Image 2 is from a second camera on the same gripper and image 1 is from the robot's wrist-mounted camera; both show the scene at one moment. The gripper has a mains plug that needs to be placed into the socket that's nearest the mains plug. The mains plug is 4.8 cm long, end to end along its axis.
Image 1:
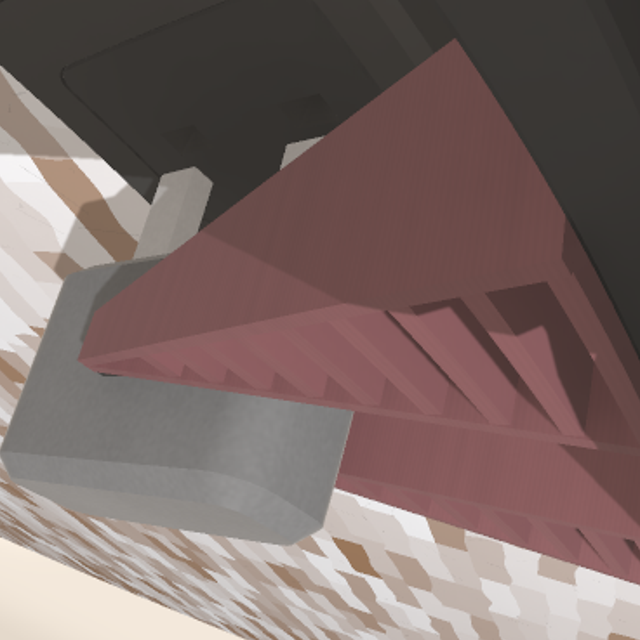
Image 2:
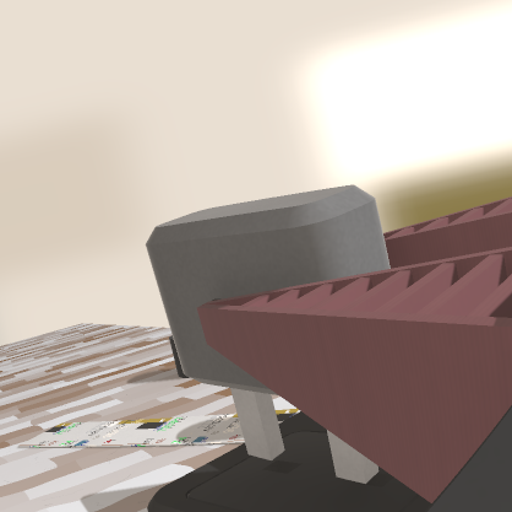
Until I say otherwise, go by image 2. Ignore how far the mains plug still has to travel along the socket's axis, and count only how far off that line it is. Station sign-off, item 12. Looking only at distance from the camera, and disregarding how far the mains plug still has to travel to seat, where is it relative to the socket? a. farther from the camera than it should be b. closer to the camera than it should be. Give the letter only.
b

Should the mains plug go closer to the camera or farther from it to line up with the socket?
Farther

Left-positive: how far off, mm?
3 mm

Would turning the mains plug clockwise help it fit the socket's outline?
No.

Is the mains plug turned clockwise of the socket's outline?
Yes.

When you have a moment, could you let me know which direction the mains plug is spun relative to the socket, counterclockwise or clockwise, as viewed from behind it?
Clockwise

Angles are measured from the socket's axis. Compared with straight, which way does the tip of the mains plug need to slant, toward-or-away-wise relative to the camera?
Toward the camera

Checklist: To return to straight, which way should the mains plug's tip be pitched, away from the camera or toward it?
The tip should be pitched 7.7° toward the camera.
